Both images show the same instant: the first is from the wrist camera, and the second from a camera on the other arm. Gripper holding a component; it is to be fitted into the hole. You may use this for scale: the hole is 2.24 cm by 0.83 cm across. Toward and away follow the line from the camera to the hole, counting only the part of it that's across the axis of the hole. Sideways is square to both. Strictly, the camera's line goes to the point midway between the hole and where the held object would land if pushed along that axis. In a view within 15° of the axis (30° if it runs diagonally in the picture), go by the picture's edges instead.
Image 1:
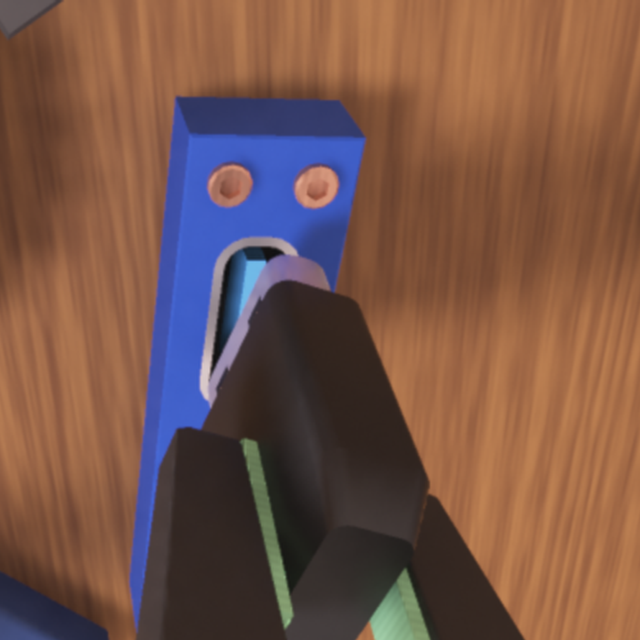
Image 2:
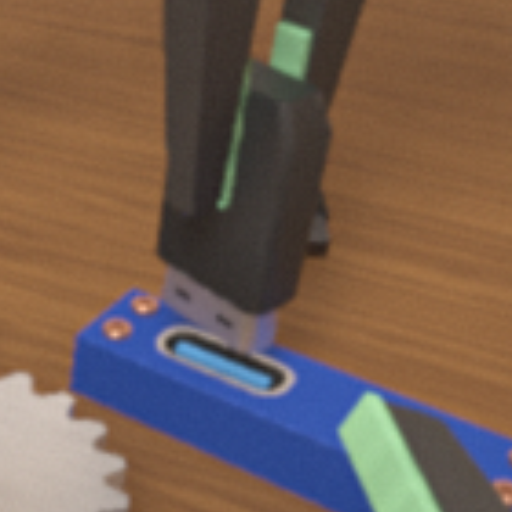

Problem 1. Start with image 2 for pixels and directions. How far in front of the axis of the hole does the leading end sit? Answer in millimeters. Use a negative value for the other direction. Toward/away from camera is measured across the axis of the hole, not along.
-1
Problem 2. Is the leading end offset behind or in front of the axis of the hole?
behind
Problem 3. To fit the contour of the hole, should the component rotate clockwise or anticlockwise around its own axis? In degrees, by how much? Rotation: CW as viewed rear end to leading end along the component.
anticlockwise, 16°
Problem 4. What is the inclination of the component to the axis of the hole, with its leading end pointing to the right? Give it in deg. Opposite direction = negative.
1
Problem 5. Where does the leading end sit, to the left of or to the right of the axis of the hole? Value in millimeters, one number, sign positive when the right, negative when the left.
-3
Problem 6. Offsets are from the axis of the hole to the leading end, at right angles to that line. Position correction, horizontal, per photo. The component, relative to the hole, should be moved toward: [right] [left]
Right
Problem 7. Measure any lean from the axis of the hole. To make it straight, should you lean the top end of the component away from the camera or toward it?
away
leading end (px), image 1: (264, 336)
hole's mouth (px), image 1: (248, 327)
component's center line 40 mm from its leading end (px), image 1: (320, 557)
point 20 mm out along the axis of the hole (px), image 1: (280, 415)
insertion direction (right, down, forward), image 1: [-0.06, -0.62, 0.79]
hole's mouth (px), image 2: (223, 360)
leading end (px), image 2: (215, 319)
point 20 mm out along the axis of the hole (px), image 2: (243, 264)
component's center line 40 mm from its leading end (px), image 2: (251, 113)
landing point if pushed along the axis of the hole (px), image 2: (209, 353)
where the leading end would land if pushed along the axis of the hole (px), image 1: (252, 306)
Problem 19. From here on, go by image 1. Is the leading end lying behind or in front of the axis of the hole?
in front
